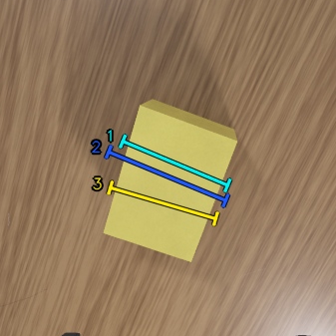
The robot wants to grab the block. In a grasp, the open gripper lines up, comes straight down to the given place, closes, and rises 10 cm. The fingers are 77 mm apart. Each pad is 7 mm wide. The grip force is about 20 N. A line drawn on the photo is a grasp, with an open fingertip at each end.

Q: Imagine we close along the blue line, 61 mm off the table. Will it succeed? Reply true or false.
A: false
